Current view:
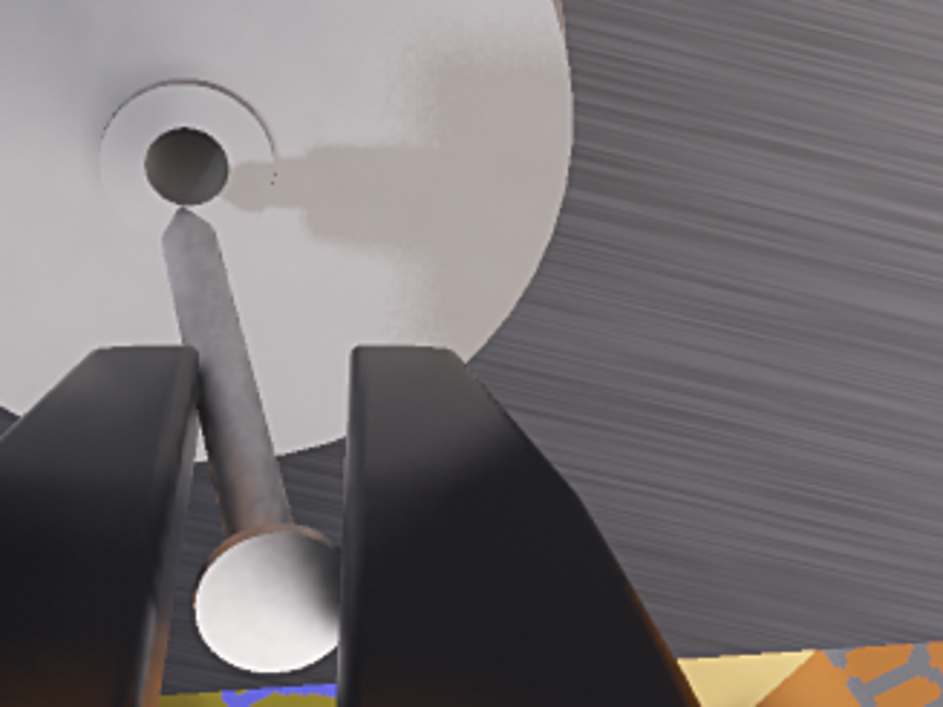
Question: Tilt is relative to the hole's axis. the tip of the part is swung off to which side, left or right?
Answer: left
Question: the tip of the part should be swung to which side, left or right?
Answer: right
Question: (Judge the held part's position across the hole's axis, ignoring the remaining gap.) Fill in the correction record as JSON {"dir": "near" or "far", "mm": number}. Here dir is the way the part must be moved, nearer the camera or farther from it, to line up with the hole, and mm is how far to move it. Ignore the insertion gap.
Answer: {"dir": "near", "mm": 1.2}
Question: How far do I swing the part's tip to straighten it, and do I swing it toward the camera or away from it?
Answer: 3.7°, toward the camera
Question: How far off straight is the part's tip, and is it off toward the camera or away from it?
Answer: 3.7°, away from the camera
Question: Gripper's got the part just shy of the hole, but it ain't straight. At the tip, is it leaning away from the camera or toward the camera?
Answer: Away
